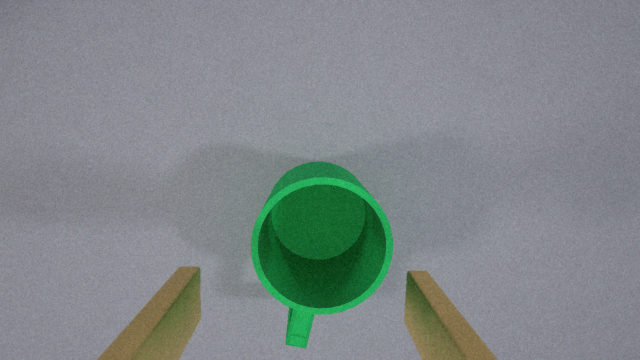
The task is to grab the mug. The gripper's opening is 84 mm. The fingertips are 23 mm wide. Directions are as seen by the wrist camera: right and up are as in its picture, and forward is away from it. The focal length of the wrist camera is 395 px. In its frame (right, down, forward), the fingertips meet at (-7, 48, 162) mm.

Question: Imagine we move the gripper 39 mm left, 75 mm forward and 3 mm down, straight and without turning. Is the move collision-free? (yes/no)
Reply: no

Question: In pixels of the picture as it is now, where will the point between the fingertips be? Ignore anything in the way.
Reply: (243, 263)

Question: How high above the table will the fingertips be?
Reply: 39 mm
